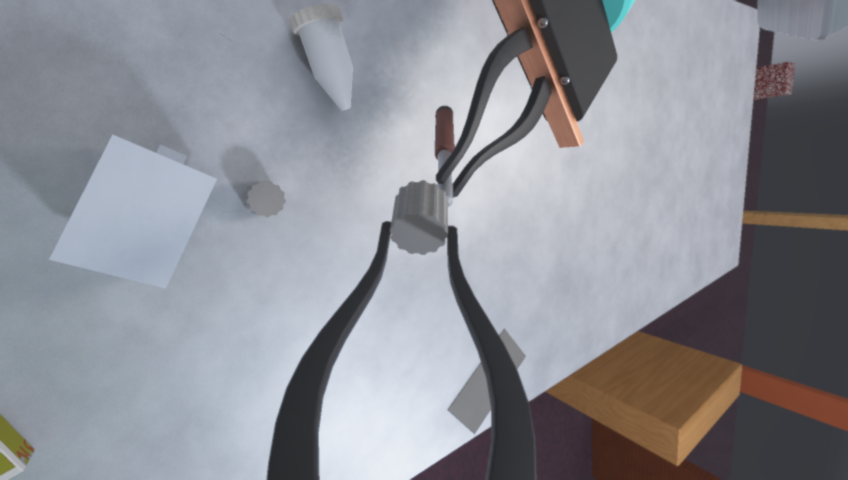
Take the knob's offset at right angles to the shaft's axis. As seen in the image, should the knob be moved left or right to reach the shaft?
Right
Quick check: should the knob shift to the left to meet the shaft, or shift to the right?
It should shift to the right.
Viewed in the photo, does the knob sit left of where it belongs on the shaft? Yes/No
Yes
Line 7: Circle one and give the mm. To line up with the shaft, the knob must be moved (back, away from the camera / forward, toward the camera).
Back, away from the camera, 3.6 mm
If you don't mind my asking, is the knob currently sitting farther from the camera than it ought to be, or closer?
closer
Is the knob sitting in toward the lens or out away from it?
in
